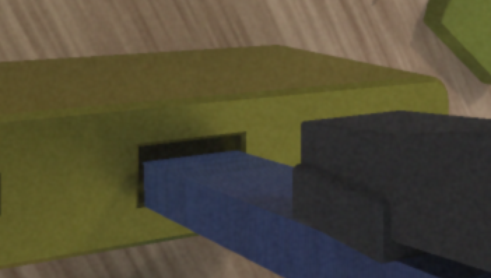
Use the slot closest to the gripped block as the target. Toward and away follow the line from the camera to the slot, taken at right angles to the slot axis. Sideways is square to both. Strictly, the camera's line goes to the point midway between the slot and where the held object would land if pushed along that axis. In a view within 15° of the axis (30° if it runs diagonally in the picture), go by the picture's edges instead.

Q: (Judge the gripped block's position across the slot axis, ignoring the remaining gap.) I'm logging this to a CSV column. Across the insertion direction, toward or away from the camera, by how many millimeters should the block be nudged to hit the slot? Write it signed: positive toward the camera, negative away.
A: -1
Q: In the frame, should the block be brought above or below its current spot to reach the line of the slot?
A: Above
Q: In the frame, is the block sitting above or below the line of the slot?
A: Below
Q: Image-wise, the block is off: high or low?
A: Low
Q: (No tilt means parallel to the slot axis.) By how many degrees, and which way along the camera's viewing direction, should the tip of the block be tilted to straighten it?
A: 3° toward the camera
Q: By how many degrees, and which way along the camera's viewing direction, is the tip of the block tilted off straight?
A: 3° away from the camera
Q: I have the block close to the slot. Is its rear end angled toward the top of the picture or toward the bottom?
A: Top
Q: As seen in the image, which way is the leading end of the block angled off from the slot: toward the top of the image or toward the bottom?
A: bottom
